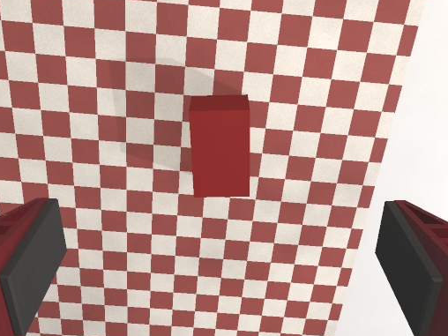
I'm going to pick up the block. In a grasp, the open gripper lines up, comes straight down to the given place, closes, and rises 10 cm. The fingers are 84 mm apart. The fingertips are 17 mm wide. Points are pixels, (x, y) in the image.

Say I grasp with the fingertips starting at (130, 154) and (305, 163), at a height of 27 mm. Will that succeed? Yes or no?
No
